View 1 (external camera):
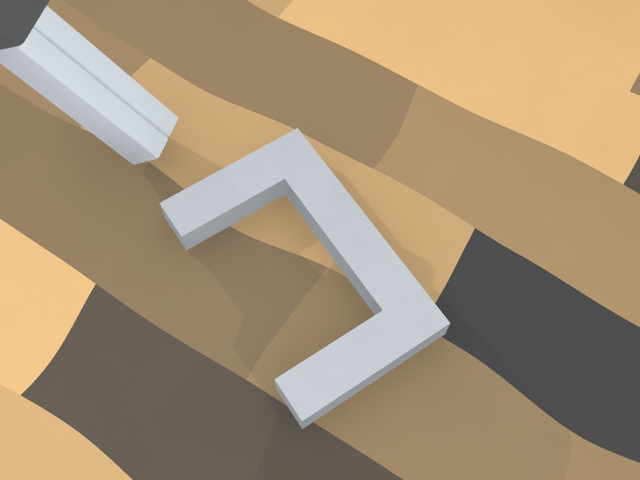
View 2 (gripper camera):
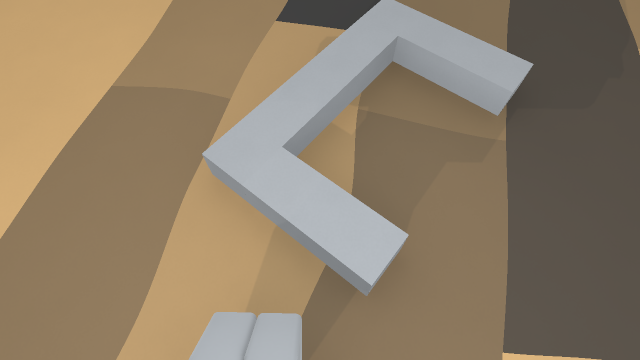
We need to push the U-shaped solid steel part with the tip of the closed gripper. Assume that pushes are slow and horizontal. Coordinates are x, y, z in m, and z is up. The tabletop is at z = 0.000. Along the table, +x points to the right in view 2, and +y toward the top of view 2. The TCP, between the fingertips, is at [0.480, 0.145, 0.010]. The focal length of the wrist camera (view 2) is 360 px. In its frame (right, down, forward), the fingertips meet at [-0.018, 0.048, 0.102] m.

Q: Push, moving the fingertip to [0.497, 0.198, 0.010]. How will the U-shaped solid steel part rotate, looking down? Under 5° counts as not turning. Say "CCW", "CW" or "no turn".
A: no turn

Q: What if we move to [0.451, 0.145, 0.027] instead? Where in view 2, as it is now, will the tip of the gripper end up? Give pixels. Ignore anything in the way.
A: [130, 337]

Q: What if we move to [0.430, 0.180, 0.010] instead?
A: [116, 230]

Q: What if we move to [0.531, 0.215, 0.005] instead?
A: [402, 151]

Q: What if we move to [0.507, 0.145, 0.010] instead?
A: [350, 347]
